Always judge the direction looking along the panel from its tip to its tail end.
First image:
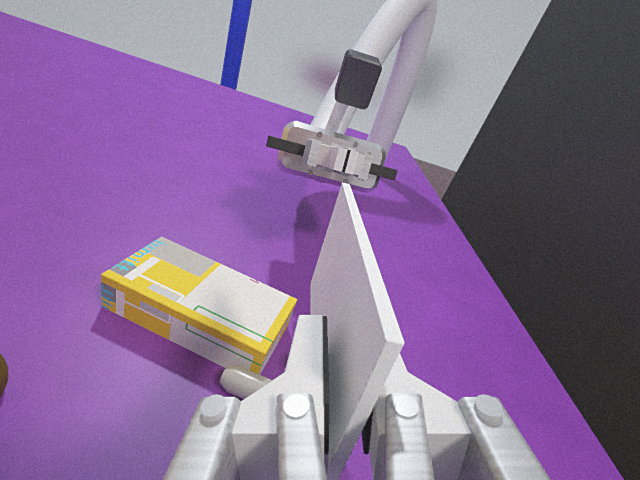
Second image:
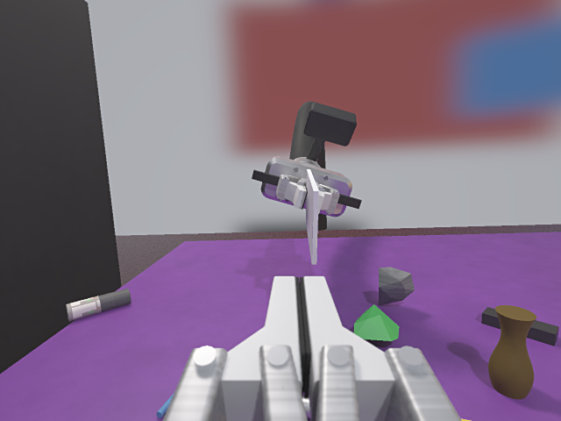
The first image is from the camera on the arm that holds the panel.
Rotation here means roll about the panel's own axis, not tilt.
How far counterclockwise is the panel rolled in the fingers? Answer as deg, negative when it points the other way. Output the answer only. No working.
16
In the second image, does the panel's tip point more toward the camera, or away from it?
Toward
